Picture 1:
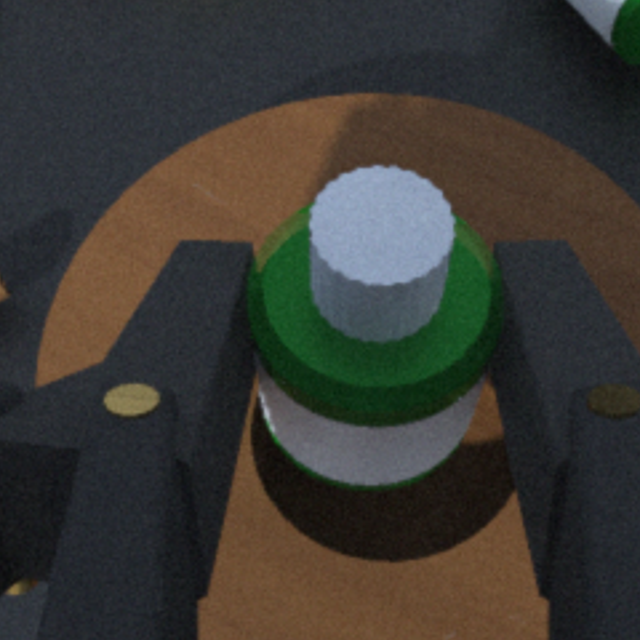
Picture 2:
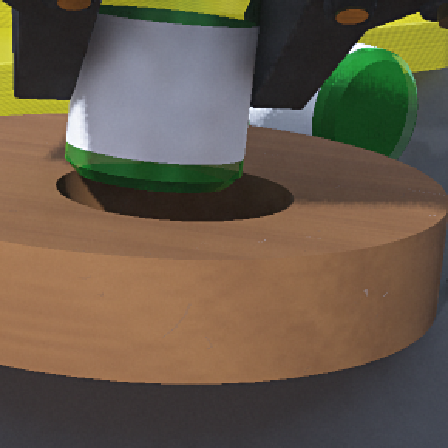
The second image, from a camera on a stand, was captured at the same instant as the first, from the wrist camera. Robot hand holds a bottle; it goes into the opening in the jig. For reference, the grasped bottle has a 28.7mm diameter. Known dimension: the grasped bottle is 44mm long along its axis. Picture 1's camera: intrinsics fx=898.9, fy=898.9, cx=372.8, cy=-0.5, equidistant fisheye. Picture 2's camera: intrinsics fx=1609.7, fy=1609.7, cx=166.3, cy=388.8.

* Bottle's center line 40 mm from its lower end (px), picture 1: (380,245)
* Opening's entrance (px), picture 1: (389,428)
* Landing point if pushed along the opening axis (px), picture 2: (152,183)
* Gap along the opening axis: 1.0 mm
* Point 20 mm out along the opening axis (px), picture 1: (390,377)
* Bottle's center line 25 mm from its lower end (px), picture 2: (167,20)
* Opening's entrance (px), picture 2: (175,190)
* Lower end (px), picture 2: (152,177)
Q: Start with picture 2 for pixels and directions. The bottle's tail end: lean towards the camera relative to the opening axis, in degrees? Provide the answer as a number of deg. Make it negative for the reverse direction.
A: -3.6
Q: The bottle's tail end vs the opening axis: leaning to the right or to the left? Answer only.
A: Right
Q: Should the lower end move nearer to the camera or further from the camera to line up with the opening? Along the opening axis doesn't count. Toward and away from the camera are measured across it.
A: Nearer
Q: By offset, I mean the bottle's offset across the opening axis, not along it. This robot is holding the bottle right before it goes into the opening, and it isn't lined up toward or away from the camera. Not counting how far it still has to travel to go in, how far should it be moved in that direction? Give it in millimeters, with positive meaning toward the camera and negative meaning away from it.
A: +3.5 mm
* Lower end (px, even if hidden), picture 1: (367,398)
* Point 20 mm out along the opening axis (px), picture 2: (182,64)
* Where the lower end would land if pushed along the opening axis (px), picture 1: (367,400)
